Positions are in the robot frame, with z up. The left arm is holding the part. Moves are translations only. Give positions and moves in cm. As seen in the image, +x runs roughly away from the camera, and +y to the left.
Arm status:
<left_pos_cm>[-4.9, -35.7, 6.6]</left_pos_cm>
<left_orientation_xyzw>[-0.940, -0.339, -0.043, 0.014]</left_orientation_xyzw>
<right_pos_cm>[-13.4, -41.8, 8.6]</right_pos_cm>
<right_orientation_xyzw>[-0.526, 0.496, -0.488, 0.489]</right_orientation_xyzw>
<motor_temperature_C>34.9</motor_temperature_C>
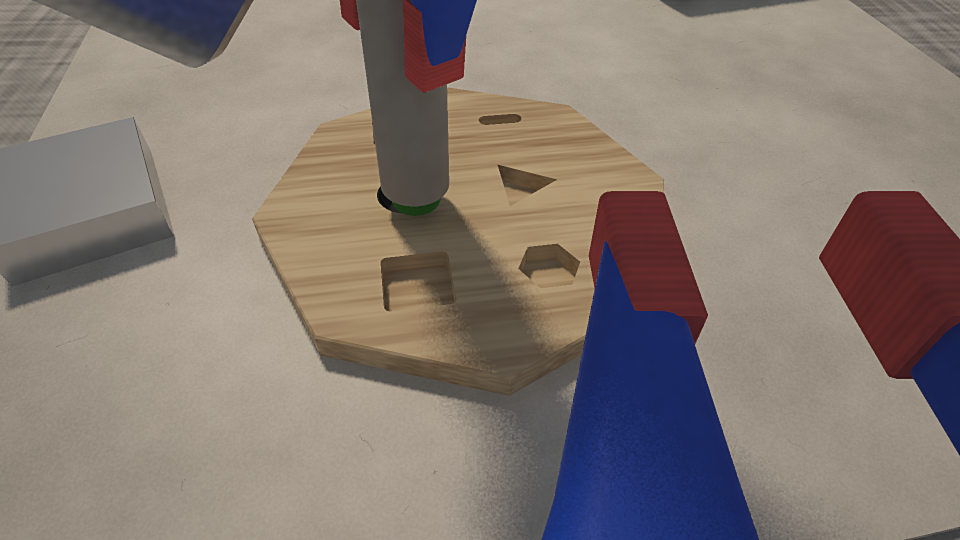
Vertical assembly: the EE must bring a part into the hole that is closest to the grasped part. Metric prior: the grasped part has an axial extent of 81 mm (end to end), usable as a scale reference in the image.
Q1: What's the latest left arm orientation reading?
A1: [-0.940, -0.339, -0.043, 0.014]
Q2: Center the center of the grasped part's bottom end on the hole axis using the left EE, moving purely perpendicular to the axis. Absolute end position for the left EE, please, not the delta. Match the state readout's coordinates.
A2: [-4.3, -35.3, 6.6]
